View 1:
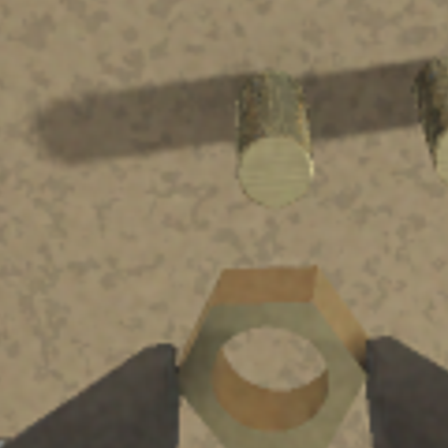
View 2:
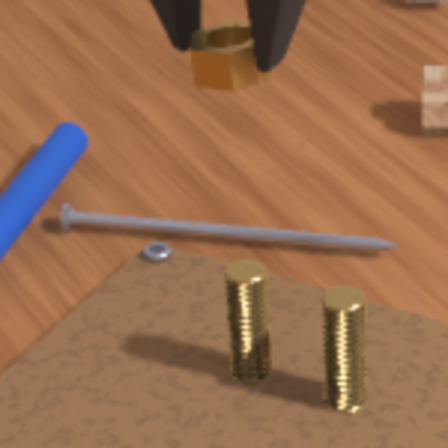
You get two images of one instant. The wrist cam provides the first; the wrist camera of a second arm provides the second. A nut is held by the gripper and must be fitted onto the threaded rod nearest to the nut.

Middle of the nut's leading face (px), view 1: [277, 340]
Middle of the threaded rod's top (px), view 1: [275, 173]
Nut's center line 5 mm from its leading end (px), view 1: [272, 369]
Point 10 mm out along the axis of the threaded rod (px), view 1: [276, 209]
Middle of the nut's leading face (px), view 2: [234, 74]
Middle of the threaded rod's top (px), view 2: [245, 269]
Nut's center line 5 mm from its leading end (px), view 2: [229, 46]
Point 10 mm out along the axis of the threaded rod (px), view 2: [242, 222]
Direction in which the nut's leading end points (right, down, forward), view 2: [0.11, 0.82, 0.56]
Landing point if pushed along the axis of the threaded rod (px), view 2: [244, 268]
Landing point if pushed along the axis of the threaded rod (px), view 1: [271, 170]
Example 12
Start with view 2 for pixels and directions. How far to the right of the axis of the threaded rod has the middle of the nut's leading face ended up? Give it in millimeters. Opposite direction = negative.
-0.1
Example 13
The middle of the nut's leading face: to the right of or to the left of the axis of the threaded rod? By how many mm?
Left, 0.1 mm
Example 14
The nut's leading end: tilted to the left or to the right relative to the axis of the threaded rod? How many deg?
Right, 5°
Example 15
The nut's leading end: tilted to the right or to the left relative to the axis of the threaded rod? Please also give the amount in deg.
Right, 5°
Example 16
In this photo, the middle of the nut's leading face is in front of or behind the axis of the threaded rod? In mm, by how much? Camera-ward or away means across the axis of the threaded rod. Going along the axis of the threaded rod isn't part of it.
Behind, 0.4 mm
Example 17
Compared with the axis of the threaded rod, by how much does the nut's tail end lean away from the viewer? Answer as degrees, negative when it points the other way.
3
